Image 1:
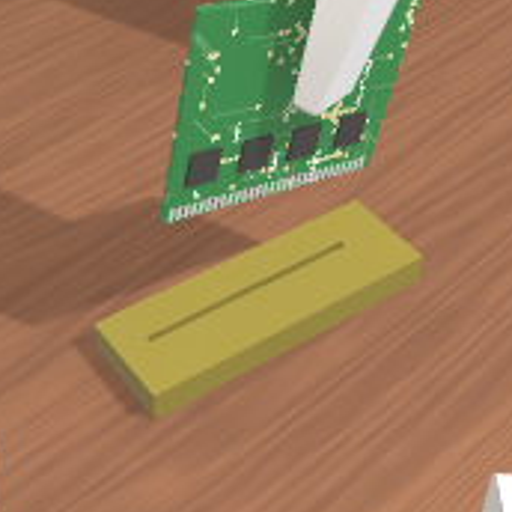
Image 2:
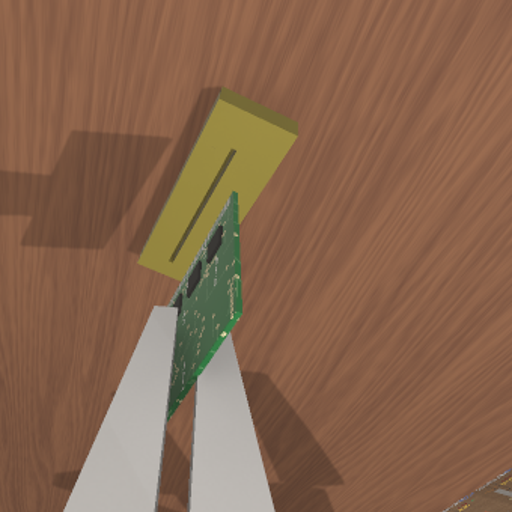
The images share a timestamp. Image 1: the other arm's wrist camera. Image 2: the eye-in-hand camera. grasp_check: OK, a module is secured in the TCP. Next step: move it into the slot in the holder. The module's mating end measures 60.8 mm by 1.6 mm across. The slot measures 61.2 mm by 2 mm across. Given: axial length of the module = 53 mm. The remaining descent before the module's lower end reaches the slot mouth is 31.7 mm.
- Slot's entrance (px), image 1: (250, 289)
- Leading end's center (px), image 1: (269, 192)
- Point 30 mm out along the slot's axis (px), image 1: (251, 200)
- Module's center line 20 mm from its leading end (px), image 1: (286, 122)
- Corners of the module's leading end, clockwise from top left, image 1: (162, 219), (360, 164), (364, 168), (166, 224)
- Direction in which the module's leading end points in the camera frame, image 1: [-0.18, 0.72, 0.66]
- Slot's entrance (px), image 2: (199, 211)
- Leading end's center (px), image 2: (192, 265)
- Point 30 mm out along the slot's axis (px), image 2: (184, 267)
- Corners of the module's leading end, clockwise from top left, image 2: (231, 193), (236, 195), (160, 325), (156, 324)
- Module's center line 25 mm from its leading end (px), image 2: (188, 317)
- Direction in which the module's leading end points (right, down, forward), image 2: [0.05, -0.56, 0.83]
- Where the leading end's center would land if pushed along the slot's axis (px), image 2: (207, 206)
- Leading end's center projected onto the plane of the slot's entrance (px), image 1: (266, 287)
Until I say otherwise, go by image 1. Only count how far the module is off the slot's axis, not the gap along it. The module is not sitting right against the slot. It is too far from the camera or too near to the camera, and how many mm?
Too far from the camera, by 1.0 mm.
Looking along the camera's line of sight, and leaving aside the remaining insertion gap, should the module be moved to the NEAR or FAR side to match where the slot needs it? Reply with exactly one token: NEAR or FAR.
NEAR
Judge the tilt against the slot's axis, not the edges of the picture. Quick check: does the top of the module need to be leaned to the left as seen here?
Yes.
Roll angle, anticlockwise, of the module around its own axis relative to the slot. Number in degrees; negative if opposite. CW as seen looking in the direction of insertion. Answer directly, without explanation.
-1
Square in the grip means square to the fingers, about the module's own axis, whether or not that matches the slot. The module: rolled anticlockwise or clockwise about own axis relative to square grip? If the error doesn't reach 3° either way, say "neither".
Clockwise
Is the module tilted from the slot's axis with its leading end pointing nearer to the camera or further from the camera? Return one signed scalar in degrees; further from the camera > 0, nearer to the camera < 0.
-4
